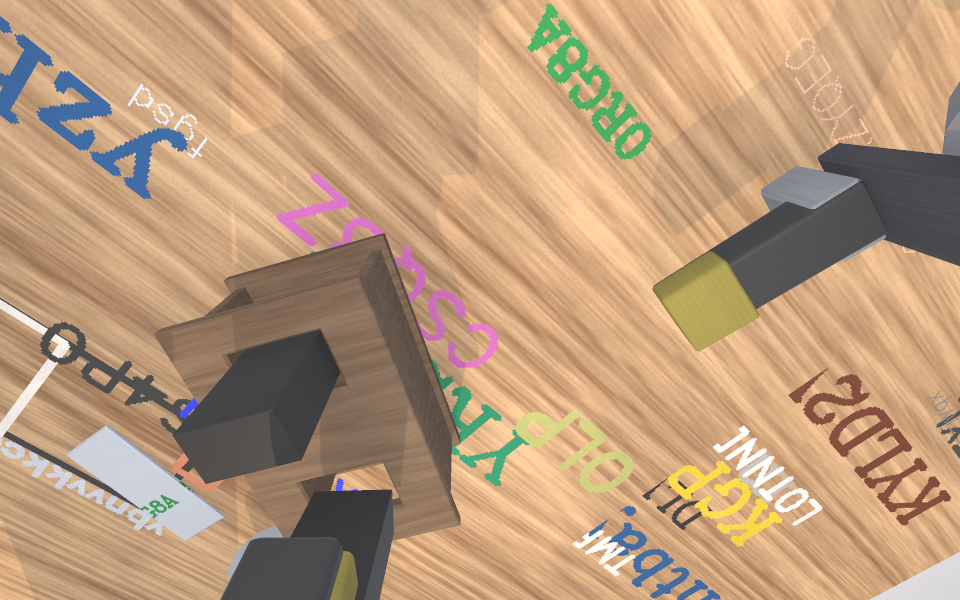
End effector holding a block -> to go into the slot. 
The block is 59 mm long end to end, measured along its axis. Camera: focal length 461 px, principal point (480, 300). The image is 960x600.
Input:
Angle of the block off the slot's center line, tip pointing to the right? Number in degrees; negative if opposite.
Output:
4
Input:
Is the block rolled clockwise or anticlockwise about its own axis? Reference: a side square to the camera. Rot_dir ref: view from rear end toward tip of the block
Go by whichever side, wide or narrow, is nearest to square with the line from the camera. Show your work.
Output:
Across its tip, its midline runs from (316, 512) to (393, 510)
Square to the camera, that would run from (318, 500) to (391, 522)
So it's rolled about 21° anticlockwise
Answer: Anticlockwise
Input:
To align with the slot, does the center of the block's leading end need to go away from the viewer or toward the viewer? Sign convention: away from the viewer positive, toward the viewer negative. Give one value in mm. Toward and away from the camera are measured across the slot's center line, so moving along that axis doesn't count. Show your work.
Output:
Tip at (354, 511), slot at (351, 494)
Gap along the axis ≈ 6.3 mm
Pushed straight in, it lands at (359, 492)
Its miss has a component of 4.2 px toward the viewer
Scale that way ≈ 2.81 px/mm
Offset = 4.2 / 2.81 = 1.5 mm
Answer: 1.5
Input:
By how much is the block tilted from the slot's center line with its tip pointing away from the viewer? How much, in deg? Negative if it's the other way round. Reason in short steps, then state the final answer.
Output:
If it were straight, the block would be seen about 49° from end-on
It's seen about 36° from end-on
Its rear end leans 49 - 36 = 13° toward the viewer, so its tip points away from the viewer
Answer: 13
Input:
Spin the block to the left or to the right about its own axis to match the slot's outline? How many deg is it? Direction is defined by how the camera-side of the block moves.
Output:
Left, 16°
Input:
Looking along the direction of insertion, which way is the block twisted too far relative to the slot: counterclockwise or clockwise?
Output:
clockwise
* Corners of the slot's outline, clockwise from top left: (298, 483), (381, 463), (402, 506), (322, 524)
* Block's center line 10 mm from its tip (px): (345, 538)
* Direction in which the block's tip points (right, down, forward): [-0.04, -0.18, 0.98]
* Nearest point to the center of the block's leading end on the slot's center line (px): (346, 514)
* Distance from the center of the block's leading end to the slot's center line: 2.5 mm
